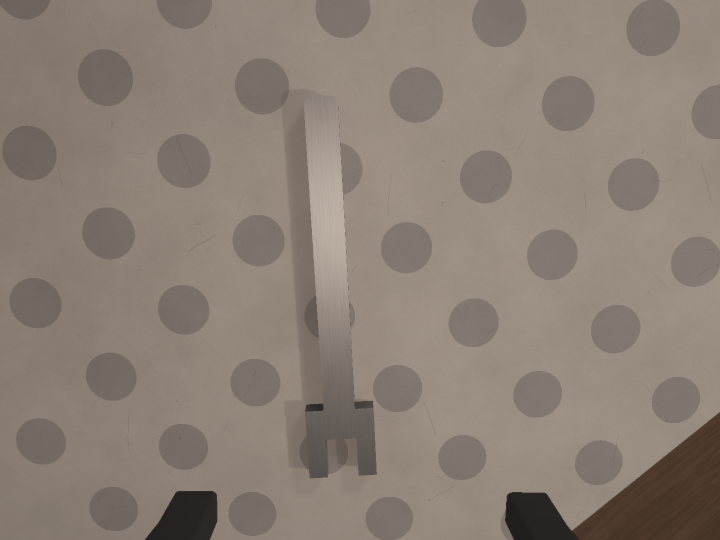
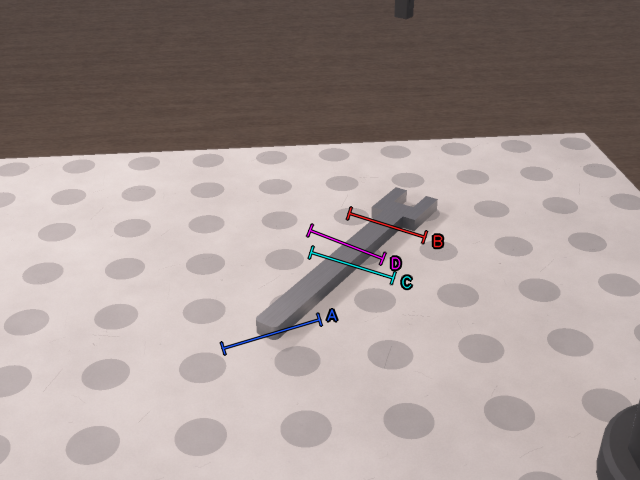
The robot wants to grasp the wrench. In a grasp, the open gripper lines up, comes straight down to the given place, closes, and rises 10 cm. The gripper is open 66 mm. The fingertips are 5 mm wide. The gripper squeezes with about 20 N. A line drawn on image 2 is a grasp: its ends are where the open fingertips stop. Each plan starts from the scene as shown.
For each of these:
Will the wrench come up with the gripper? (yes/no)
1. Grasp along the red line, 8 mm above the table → yes
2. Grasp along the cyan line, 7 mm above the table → yes
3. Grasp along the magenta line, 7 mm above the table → yes
